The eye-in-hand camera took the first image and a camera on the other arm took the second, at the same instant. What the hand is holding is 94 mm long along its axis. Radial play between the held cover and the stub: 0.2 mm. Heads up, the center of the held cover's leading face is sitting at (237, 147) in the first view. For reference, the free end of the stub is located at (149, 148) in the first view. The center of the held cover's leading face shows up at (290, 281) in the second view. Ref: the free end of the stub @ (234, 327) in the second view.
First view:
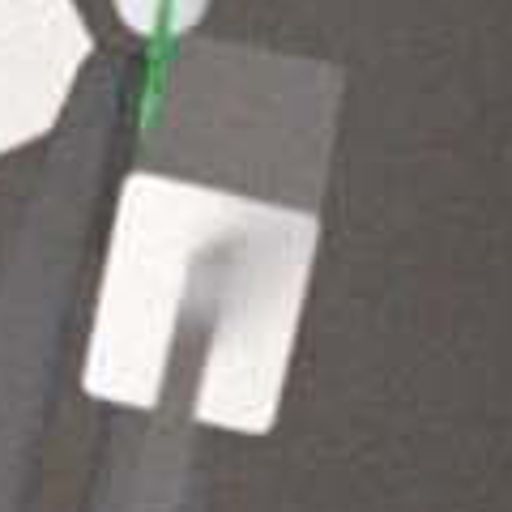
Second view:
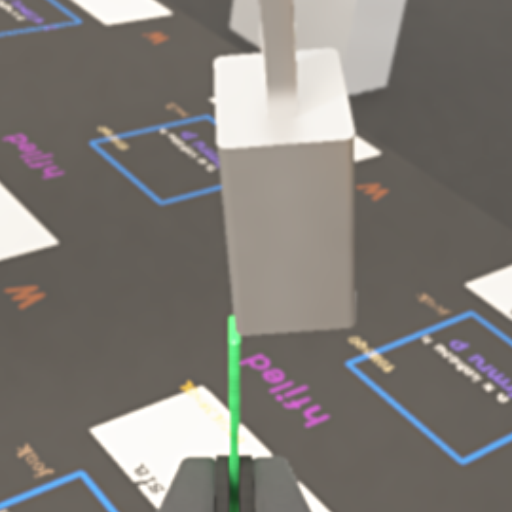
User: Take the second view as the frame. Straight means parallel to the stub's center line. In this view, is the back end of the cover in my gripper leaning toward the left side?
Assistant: Yes
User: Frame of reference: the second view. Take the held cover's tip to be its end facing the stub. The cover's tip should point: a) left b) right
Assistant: a
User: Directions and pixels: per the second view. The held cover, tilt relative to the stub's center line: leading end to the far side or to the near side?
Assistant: Far side
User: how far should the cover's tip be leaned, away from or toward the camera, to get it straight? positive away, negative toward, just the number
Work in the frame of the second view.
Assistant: -8°
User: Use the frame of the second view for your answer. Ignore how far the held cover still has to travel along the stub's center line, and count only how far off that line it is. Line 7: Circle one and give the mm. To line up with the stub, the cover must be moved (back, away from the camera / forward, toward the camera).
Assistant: Forward, toward the camera, 3.0 mm
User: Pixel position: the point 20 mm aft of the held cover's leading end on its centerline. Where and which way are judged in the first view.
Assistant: (203, 288)
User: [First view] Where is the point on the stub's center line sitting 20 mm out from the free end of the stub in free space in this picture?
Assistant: (139, 251)
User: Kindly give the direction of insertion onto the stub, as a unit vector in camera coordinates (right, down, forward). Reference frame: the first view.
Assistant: [0.03, -0.32, 0.95]
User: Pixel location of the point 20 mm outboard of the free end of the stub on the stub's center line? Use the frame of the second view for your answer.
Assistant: (235, 151)
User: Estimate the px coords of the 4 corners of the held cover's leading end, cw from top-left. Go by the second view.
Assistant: (231, 238), (339, 230), (356, 329), (235, 338)
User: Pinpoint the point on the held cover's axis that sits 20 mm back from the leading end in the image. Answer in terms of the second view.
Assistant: (281, 116)
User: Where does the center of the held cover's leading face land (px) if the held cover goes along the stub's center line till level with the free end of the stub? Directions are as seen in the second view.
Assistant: (289, 312)
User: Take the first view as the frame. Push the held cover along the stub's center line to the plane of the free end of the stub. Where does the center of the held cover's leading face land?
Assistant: (237, 129)
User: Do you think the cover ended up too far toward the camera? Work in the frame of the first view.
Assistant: Yes
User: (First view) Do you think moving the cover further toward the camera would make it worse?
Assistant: Yes
